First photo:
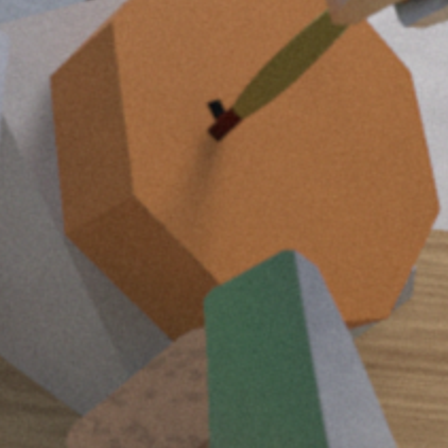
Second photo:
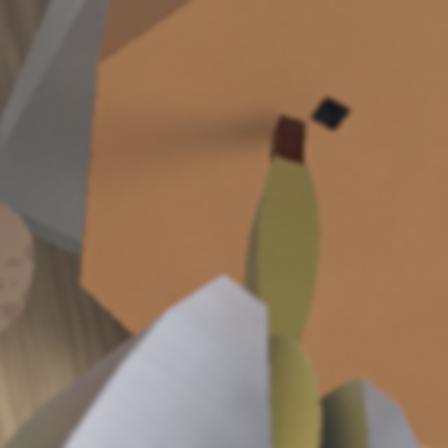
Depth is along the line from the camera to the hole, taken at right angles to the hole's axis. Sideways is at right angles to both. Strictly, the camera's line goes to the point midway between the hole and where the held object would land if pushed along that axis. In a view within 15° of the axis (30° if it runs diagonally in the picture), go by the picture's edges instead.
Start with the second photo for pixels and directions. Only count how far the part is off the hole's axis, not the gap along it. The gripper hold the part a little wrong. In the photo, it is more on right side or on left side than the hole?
Left side
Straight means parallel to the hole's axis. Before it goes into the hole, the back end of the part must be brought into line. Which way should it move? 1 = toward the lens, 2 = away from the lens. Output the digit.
2
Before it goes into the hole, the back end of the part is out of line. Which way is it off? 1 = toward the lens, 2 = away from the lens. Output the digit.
1
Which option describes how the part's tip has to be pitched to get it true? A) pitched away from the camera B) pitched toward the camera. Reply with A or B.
B
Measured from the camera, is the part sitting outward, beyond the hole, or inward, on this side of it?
Outward
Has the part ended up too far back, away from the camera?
Yes
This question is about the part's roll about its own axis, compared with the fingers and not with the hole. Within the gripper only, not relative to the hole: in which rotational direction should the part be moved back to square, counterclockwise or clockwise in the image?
Clockwise
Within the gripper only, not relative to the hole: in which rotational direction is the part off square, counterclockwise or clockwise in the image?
Counterclockwise
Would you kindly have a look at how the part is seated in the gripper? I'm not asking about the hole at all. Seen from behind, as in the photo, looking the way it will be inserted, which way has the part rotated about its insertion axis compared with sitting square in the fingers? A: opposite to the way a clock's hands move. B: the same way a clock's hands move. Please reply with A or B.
A
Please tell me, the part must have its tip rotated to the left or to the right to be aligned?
To the left.
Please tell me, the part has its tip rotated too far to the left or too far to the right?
Too far to the right.
